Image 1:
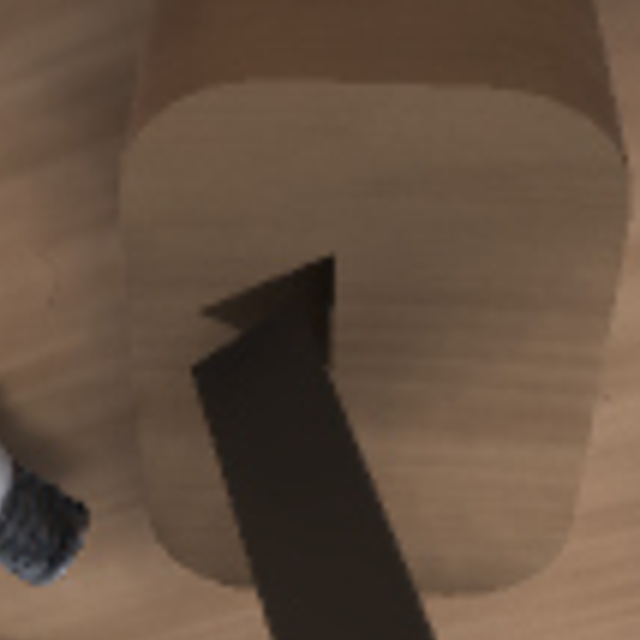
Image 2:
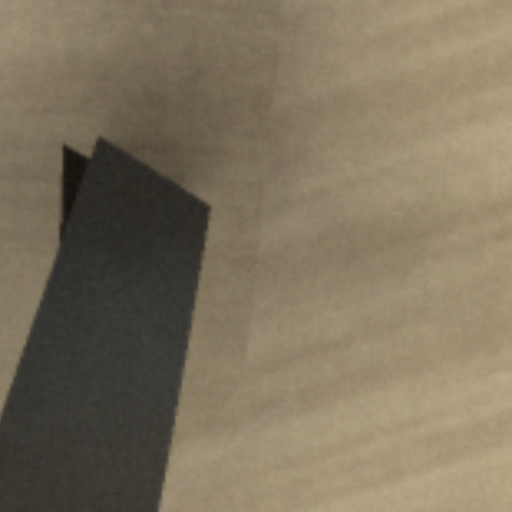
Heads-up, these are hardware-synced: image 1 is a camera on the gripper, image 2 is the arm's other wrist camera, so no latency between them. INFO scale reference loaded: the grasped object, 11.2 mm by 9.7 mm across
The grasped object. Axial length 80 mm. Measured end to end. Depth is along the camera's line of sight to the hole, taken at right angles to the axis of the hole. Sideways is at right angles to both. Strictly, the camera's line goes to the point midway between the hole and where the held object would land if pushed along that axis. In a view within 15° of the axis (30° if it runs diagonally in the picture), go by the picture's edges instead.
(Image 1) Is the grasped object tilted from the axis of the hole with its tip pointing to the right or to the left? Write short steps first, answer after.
Tip at (263, 357)
30 mm back along its center line: (339, 567)
If it were straight, that would be at (249, 619)
The difference has a component of 86.4 px to the right
At about 13.28 px/mm, that's 86.4 / 13.28 = 6.5 mm
Its rear end leans asin(6.5 / 30) = 13° that way, so its tip points to the left
=> Left
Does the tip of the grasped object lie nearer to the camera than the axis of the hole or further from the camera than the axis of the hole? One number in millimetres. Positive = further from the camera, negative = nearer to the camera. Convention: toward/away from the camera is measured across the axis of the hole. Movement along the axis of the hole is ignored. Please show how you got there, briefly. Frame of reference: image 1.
Image 1: tip at (263, 357), hole at (287, 312)
Image 2: tip at (135, 197), hole at (106, 218)
Let g be the gap along the axis, d the offset away from image 1's camera, and s the offset to the right in image 1
s ≈ -1.9 mm
In image 1 it looks 4.1 mm out along the axis: 0.65 g + 0.76 d + 0.01 s = 4.1
In image 2 it looks -1.0 mm out along the axis: 0.32 g - 0.87 d - 0.38 s = -1.0
Solving: g = 2.8 mm, d = 3.0 mm
=> 3.0
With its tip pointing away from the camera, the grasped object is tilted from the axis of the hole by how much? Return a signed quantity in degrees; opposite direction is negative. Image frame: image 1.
10
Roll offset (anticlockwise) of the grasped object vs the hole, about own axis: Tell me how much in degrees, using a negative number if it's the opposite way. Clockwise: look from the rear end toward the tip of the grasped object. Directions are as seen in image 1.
1
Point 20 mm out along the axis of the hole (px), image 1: (280, 473)
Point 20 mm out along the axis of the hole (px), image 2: (134, 297)
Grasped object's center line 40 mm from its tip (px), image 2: (61, 467)
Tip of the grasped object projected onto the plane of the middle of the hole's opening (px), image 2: (131, 188)
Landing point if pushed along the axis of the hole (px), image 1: (264, 336)
